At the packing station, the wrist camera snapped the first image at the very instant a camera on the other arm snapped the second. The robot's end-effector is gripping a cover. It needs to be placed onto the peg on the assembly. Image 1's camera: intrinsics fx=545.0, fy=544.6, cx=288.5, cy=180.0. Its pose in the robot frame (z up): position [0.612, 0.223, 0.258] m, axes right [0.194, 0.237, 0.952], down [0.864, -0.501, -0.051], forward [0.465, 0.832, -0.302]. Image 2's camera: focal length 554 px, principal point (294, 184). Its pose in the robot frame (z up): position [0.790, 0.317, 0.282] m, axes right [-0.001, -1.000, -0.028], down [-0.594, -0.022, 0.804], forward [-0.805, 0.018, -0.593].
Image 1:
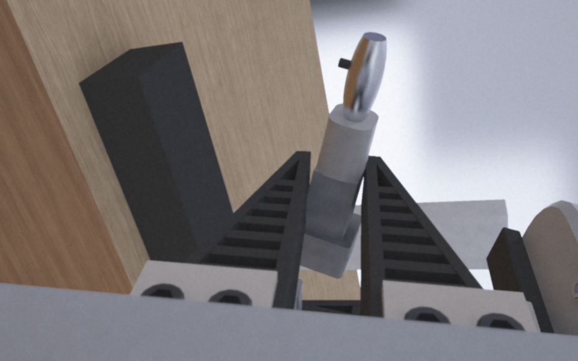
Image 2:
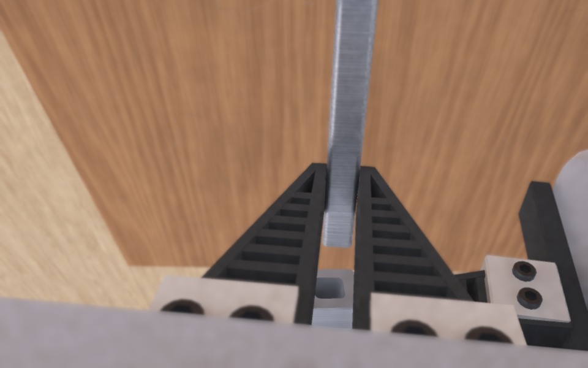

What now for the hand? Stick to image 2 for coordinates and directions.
Swing the cover's back end 9 degrees to the far side, pivoting on its leading end. Twist it 7 degrees counterclockwise, as seen from its back end. Move the cover 0.9 mm right and 6.5 mm to the far side. Then guide it straight on.
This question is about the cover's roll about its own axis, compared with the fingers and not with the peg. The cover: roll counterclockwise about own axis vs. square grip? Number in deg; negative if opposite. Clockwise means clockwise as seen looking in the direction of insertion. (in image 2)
-12
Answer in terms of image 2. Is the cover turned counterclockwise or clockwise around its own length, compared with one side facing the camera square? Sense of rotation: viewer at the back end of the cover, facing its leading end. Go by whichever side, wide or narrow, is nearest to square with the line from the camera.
Clockwise
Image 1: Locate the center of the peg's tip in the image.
(286, 286)
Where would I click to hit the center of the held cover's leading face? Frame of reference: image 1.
(318, 252)
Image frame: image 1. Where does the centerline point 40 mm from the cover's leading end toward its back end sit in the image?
(365, 72)
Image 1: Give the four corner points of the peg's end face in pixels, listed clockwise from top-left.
(275, 274), (303, 278), (298, 298), (269, 294)
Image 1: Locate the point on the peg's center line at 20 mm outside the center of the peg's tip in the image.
(288, 210)
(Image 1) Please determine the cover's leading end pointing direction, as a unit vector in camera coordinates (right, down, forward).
[-0.17, 0.84, 0.51]
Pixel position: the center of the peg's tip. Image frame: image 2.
(337, 236)
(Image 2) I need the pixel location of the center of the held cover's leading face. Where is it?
(329, 287)
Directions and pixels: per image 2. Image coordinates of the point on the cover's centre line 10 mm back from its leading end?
(325, 320)
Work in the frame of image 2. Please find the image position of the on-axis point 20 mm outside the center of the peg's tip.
(332, 294)
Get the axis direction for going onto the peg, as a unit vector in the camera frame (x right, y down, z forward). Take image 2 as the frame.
[0.00, -0.75, -0.66]
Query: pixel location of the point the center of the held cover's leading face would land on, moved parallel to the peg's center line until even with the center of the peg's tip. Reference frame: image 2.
(331, 258)
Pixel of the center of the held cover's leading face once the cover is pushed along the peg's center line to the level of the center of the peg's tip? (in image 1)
(317, 287)
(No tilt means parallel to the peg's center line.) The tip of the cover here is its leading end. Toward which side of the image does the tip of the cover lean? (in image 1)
Left
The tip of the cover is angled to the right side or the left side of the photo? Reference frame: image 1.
It is angled to the left side.
